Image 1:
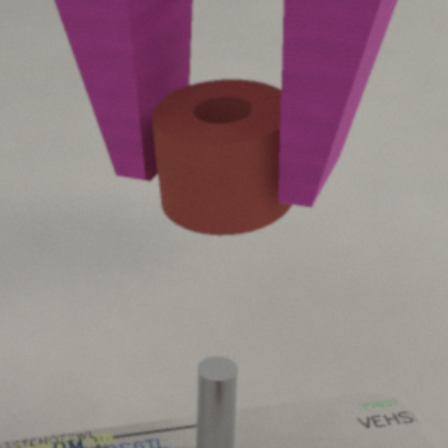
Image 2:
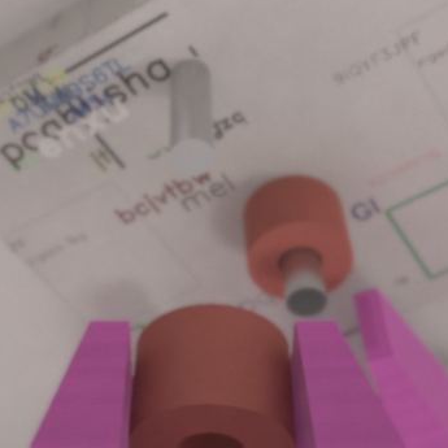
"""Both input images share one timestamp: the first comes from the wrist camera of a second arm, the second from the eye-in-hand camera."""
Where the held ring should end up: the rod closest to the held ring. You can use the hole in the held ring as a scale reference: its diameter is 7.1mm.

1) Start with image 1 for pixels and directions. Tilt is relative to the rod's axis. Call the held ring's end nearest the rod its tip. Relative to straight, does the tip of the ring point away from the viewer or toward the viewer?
away
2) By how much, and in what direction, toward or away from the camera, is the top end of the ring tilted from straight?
5° toward the camera
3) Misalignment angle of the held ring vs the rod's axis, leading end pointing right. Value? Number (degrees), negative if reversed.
4
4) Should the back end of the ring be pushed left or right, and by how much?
Right, 4°
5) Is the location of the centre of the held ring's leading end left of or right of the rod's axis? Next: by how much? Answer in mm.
0.6 mm right
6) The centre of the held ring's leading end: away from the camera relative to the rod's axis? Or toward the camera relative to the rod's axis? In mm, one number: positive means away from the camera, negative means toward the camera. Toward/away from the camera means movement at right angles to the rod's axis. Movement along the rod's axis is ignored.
-4.4
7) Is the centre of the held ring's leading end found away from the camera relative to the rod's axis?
no
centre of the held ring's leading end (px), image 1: [227, 199]
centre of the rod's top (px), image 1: [217, 368]
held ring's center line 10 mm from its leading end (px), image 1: [223, 128]
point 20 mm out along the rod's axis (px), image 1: [221, 256]
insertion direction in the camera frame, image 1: [0.00, 0.80, 0.60]
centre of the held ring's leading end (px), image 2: [212, 350]
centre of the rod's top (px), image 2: [192, 157]
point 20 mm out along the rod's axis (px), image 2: [194, 257]
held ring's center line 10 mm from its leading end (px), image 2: [211, 430]
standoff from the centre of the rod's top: 31.0 mm
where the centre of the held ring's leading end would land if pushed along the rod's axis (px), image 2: [205, 181]
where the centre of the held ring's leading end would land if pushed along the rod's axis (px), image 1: [220, 386]
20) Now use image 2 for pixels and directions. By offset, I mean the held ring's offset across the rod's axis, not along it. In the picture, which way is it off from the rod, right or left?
right
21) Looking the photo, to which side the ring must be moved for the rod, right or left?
Left
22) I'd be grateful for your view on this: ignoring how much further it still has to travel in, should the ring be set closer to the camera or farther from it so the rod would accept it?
closer
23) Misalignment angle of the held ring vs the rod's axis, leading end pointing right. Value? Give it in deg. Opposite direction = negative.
3
